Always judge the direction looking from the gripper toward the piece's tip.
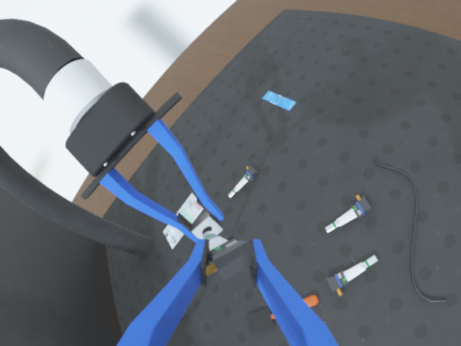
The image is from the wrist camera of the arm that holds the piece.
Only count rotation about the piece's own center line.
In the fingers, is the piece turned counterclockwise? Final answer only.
Yes
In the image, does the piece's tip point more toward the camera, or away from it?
Away
